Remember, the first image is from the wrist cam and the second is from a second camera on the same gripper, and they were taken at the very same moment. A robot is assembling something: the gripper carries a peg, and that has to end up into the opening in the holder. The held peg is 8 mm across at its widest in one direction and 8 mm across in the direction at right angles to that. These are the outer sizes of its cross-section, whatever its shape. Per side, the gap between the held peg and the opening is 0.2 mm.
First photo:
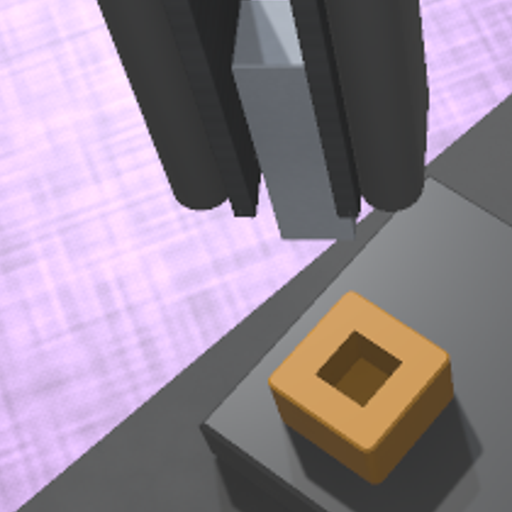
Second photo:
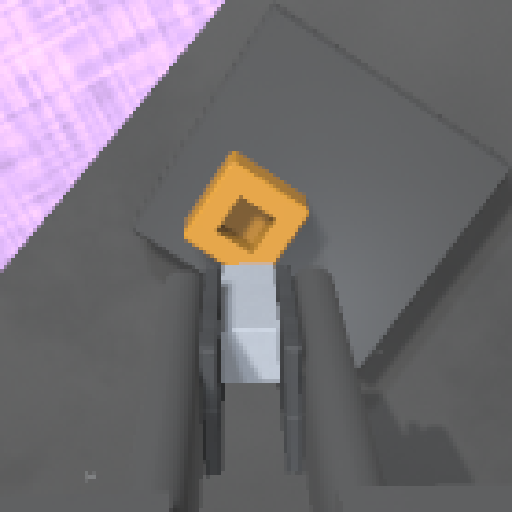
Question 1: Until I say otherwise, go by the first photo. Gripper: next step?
Roll the peg 35° clockwise, as seen from its tail end. Then push it straight in.
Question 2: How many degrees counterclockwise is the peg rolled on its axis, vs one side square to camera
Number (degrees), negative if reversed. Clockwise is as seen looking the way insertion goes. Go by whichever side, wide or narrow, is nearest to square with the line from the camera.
-16
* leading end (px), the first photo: (321, 209)
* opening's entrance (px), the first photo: (358, 368)
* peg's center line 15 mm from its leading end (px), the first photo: (301, 125)
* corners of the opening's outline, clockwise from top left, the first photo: (354, 329), (402, 362), (363, 407), (314, 374)
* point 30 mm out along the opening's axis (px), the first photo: (329, 246)
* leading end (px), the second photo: (248, 287)
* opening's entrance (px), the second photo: (246, 225)
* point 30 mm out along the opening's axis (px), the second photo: (247, 274)
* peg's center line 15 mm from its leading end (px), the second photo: (249, 320)
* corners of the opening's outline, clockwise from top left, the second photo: (240, 195), (276, 219), (252, 254), (215, 231)
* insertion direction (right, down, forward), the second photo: [0.03, -0.35, 0.94]
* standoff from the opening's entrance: 37.2 mm
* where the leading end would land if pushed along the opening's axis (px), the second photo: (246, 224)
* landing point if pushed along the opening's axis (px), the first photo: (359, 367)
